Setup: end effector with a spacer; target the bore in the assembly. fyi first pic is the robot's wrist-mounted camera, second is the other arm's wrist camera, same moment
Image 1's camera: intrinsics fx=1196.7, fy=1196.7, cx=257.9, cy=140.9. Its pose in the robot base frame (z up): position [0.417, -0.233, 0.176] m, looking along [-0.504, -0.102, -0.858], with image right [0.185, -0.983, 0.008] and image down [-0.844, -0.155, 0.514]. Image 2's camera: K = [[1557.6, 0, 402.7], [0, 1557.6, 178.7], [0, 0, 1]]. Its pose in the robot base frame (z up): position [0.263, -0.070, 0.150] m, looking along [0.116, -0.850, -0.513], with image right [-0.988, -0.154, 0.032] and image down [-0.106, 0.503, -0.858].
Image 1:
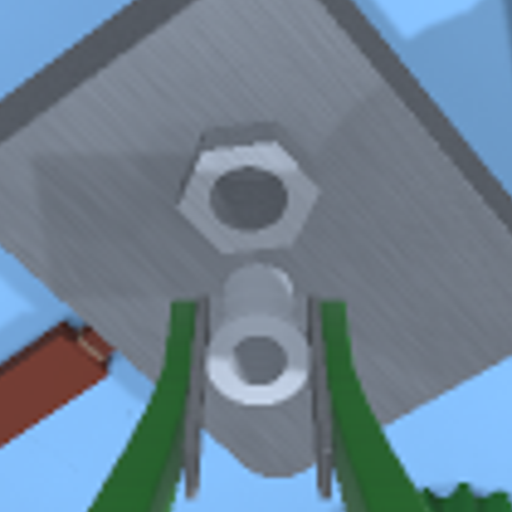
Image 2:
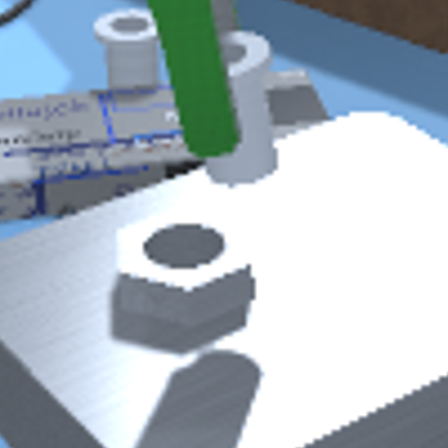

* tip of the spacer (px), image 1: (258, 295)
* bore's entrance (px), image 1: (248, 199)
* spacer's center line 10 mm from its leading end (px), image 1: (258, 330)
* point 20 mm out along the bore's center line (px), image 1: (248, 280)
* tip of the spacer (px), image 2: (243, 167)
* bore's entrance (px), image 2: (184, 245)
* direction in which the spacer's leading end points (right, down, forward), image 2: [0.13, 0.84, 0.52]
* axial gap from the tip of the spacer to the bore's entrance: 12.4 mm
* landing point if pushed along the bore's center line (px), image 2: (245, 241)
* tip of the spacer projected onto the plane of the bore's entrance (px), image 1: (257, 245)
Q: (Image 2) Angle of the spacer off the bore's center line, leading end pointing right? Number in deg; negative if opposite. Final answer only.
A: 9
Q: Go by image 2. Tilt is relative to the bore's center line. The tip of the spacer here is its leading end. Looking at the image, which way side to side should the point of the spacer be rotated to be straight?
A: Left
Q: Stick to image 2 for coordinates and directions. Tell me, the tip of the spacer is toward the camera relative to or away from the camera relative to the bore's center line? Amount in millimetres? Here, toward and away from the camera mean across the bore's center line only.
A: away, 0.6 mm
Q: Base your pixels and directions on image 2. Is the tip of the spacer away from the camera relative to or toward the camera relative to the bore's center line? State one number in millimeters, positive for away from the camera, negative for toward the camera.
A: 0.6
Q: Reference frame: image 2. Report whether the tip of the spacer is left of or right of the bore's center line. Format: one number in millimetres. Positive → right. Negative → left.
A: 8.6
